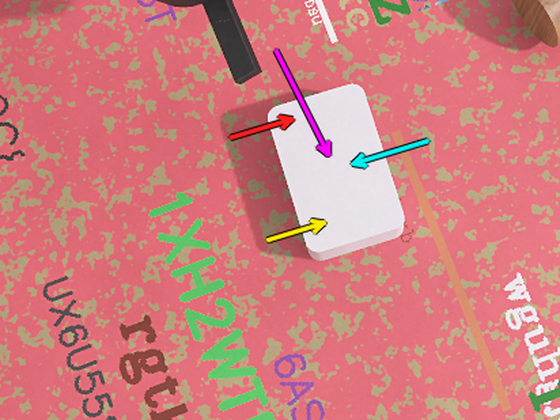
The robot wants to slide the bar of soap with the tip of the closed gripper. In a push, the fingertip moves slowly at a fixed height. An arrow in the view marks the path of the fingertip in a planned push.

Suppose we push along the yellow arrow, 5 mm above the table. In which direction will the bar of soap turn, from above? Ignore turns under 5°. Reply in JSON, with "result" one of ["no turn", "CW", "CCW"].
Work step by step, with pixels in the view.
The push goes from (268, 240) to (323, 223).
In the view, it goes mostly right.
The center of mass is at (336, 172).
The push's line passes below the center of mass.
Pushing right, below the center of mass, turns it counterclockwise.
Answer: {"result": "CCW"}
